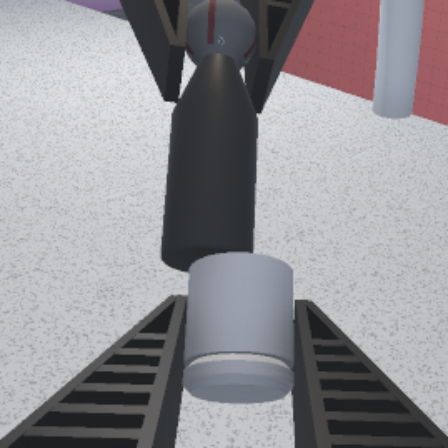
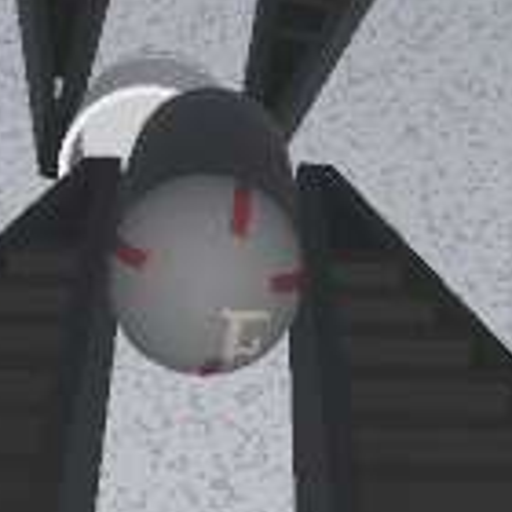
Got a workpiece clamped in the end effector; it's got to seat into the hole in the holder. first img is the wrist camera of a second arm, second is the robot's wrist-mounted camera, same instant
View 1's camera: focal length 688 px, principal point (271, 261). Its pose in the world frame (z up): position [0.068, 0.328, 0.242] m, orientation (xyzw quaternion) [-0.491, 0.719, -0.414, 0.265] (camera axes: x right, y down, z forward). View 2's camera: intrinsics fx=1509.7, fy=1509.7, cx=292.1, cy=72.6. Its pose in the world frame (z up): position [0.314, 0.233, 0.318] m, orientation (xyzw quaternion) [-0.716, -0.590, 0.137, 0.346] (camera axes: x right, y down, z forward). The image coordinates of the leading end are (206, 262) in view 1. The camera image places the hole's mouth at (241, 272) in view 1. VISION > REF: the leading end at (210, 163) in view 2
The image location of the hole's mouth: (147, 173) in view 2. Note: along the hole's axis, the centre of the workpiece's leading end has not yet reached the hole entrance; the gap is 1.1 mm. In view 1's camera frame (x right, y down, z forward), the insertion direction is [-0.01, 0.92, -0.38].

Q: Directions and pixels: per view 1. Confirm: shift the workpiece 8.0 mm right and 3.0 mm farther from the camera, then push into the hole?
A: Not yet. Tilt the workpiece's back end 5 deg farther from the camera, pivoting on its leading end. Then make that move, and slide it straight in.
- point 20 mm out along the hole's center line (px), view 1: (243, 196)
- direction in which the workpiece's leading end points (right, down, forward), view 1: [-0.03, 0.95, -0.31]
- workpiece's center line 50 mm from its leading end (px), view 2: (206, 249)
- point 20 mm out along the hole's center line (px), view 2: (139, 215)
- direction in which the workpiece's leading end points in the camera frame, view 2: [-0.05, -0.11, 0.99]
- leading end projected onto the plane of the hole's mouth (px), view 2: (210, 161)
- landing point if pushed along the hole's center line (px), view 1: (206, 266)
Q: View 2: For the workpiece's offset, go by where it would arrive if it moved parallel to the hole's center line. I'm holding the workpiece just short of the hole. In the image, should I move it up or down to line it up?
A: down
